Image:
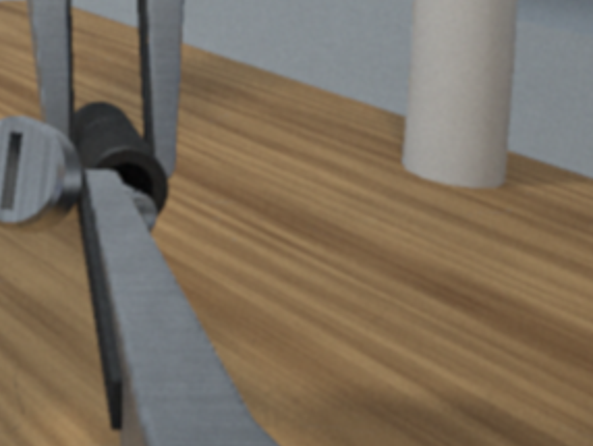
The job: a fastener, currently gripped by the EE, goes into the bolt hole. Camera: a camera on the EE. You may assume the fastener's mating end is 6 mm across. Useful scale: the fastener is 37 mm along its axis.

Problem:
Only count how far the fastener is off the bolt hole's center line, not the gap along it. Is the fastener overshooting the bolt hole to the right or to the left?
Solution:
left

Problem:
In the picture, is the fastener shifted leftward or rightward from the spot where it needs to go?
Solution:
It's shifted leftward.

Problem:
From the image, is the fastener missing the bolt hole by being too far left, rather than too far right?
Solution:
Yes

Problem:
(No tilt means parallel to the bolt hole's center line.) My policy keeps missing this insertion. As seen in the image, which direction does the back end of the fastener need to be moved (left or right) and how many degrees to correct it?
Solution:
Right, 26 degrees

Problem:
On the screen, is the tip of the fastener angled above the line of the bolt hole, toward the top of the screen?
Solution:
No

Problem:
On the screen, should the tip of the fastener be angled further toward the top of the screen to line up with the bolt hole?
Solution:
Yes
